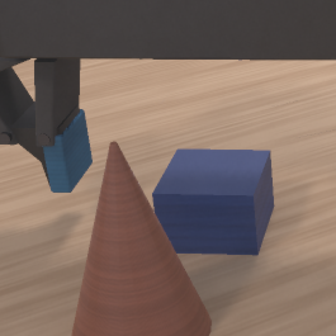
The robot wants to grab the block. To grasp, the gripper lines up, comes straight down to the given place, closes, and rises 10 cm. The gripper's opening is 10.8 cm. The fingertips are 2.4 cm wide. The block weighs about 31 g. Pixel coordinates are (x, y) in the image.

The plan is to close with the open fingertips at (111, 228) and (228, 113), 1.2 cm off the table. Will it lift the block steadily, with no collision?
No
